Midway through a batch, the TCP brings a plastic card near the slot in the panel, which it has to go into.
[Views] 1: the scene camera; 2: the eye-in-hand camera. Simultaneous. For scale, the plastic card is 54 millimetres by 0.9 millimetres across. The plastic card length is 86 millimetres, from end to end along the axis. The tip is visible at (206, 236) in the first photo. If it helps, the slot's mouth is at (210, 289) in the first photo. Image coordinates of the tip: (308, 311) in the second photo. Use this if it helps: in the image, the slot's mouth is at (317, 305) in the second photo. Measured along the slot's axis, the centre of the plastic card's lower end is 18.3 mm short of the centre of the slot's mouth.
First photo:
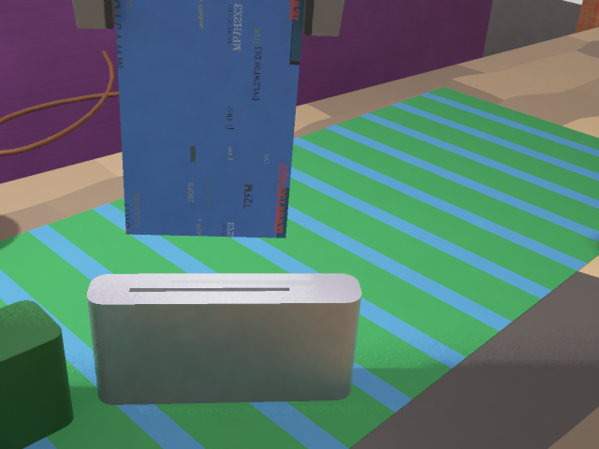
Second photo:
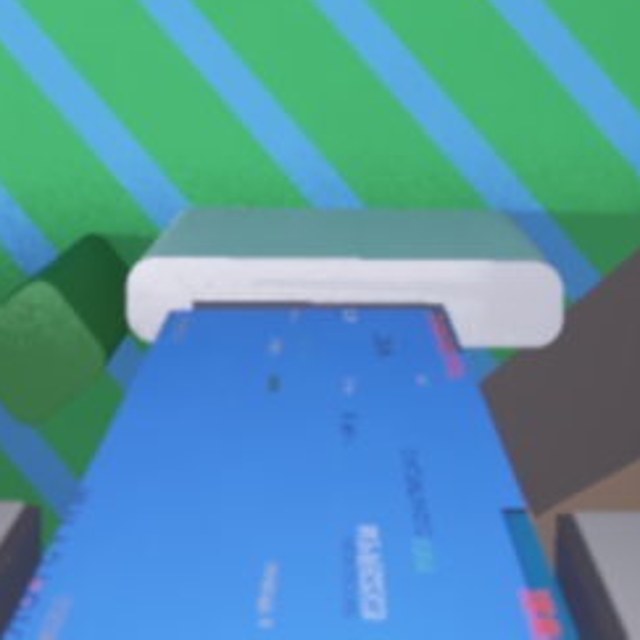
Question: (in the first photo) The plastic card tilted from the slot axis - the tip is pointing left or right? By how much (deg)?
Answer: Left, 1°
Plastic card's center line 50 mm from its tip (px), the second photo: (300, 456)
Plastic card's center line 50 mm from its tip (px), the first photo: (209, 96)
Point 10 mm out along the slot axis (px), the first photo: (210, 265)
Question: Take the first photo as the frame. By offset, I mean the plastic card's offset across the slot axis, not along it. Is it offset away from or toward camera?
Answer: Away
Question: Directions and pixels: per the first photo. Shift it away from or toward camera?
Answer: Toward
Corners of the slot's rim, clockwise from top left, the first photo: (130, 288), (288, 287), (289, 291), (129, 291)
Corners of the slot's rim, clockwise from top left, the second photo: (192, 299), (443, 302), (443, 312), (192, 309)
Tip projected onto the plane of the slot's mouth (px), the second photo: (312, 279)
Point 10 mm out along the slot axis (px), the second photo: (315, 323)
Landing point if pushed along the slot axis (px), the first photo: (207, 280)
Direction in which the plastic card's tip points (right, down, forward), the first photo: [-0.08, 0.86, 0.51]
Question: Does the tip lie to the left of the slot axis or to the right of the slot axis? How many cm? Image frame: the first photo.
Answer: Left, 0.10 cm
